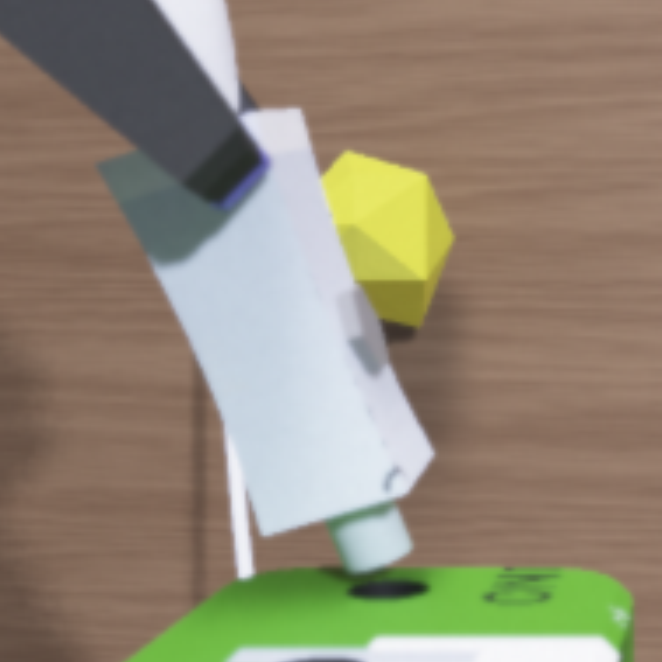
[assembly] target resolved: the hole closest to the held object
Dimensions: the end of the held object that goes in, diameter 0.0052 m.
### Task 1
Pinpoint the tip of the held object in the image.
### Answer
(379, 558)
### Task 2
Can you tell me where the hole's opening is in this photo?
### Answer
(388, 590)
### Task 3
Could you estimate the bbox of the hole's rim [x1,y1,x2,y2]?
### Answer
[347, 580, 430, 600]
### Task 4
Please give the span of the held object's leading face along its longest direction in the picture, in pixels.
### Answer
71
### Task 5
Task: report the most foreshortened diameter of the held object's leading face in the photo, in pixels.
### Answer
15
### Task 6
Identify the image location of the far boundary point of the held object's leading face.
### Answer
(378, 550)
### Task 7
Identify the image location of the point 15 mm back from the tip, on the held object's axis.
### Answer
(294, 355)
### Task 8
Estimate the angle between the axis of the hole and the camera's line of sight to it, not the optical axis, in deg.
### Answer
76
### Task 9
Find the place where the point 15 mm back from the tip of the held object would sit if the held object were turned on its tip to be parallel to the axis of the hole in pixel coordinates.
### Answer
(358, 345)
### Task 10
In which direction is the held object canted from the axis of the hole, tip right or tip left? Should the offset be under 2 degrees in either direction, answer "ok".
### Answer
Right
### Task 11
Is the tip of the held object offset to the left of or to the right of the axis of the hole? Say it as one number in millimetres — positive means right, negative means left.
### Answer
0
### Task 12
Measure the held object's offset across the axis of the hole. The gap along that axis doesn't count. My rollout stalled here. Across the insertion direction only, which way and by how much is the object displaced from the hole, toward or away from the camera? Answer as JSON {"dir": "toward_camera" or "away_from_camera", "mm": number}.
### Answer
{"dir": "away_from_camera", "mm": 2}
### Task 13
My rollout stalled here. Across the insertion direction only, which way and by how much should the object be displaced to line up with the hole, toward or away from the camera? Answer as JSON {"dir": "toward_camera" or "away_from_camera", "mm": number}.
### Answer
{"dir": "toward_camera", "mm": 2}
